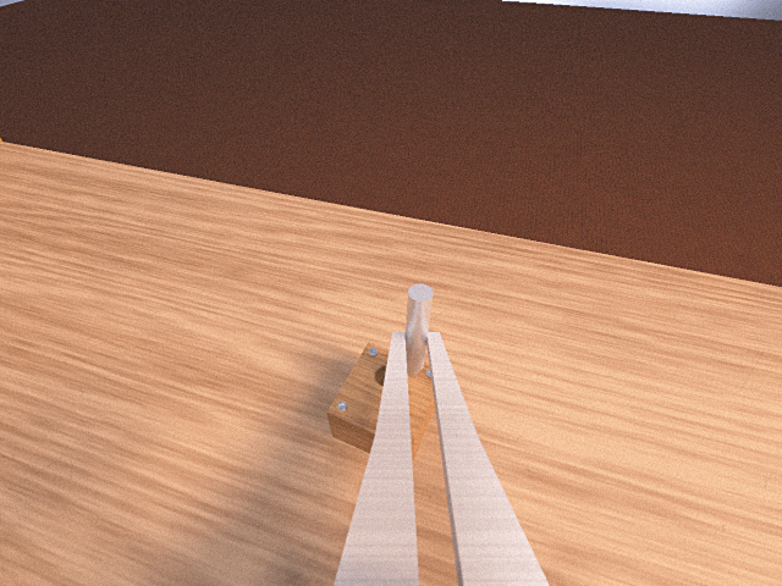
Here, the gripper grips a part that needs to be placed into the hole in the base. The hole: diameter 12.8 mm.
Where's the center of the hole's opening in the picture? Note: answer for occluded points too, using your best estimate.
(387, 374)
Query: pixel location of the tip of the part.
(412, 371)
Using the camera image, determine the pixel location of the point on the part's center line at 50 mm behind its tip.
(419, 300)
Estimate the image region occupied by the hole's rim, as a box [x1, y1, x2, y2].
[375, 364, 400, 385]
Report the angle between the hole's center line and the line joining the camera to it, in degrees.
32°
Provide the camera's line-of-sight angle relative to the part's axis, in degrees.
35°
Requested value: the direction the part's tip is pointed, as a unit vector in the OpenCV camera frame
[-0.02, 0.71, 0.71]
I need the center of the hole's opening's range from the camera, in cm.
21.7 cm
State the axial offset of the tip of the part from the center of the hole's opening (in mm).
11.3 mm
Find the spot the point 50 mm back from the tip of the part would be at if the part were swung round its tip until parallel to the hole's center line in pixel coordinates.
(417, 303)
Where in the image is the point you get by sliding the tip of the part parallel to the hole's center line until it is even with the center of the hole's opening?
(411, 383)
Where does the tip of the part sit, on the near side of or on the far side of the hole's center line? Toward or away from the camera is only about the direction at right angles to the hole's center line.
Near side
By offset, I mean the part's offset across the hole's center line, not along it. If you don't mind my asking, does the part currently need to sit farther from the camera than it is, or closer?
farther
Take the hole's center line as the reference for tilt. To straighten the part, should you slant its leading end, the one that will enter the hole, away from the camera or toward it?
away
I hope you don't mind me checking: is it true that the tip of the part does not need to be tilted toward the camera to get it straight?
Yes
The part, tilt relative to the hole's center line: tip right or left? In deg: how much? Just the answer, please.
Left, 1°
